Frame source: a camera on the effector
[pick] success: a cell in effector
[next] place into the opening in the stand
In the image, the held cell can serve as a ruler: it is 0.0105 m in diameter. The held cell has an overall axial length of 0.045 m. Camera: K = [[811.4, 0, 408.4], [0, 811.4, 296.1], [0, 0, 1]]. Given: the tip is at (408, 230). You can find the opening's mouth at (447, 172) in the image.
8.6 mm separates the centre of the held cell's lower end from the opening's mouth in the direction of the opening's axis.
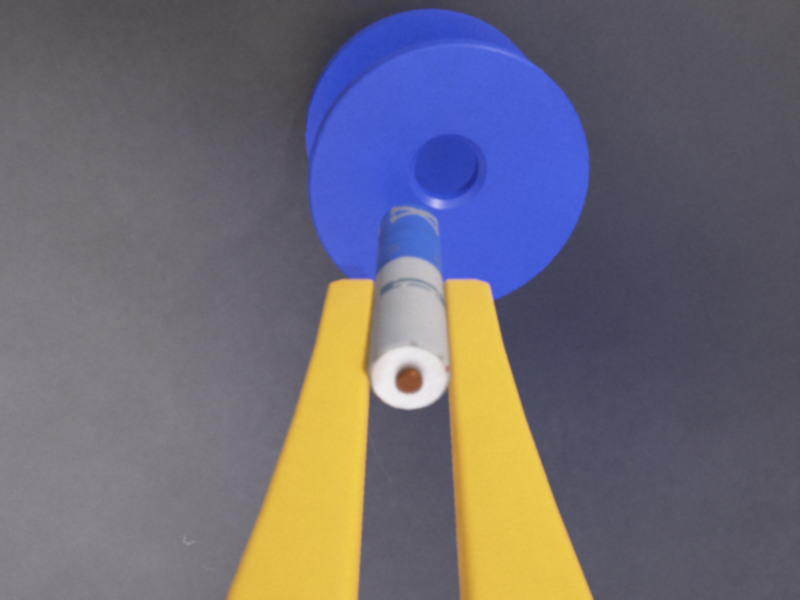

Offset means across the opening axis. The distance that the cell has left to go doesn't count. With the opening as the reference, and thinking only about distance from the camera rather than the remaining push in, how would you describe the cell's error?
Further from the camera than the target
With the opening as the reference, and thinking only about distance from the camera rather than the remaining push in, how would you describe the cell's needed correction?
Closer to the camera
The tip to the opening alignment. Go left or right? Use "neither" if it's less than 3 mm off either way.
Right
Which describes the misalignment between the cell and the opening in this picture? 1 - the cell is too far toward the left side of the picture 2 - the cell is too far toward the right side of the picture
1
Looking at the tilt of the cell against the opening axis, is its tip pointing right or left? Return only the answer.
Right
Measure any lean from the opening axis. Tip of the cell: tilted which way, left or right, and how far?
7° to the right
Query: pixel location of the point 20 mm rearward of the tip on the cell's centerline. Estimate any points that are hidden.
(408, 286)
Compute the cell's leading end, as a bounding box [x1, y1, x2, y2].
[380, 203, 437, 256]
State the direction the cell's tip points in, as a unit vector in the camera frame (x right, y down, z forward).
[0.00, -0.50, 0.87]
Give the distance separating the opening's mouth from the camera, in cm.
14.8 cm
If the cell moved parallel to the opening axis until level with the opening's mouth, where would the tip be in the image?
(403, 210)
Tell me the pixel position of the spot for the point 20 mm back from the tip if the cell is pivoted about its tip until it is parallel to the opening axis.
(425, 285)
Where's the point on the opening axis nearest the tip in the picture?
(456, 190)
